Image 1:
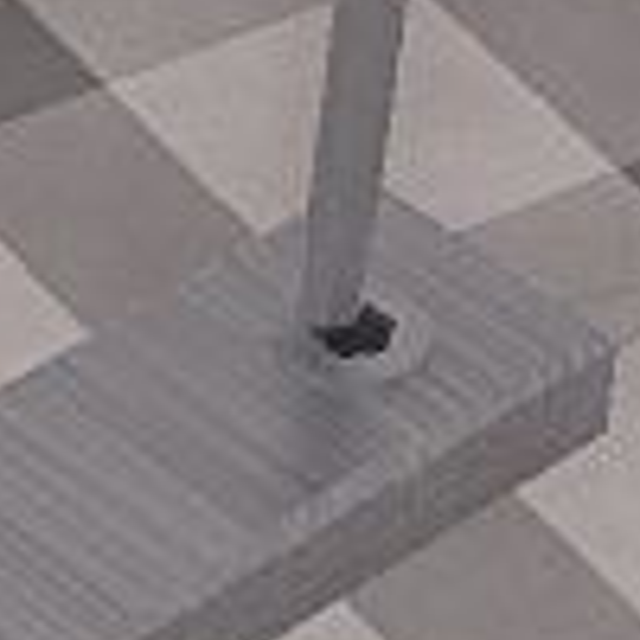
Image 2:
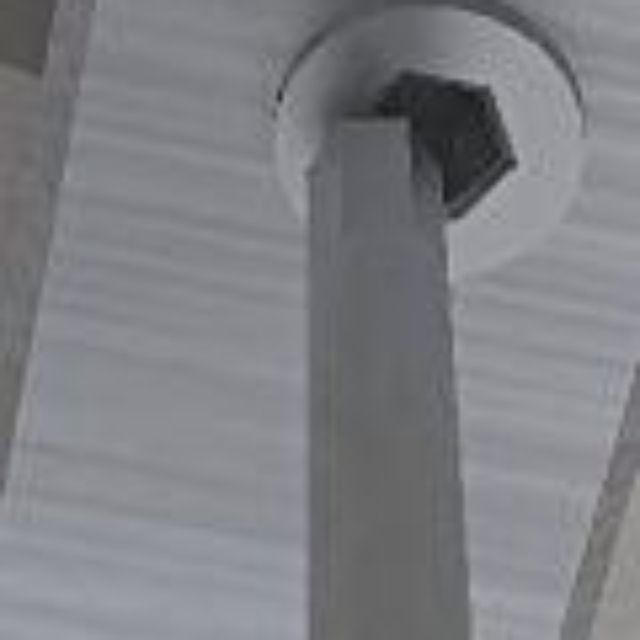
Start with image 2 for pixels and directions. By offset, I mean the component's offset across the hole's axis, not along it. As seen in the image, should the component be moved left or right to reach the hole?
Right
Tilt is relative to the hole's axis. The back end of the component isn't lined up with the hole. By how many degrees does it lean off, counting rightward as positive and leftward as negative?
+3°
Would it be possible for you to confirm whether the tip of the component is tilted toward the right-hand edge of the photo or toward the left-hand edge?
It is tilted toward the left-hand edge.
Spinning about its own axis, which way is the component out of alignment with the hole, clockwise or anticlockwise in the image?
It's out anticlockwise.
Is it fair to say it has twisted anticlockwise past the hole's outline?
Yes
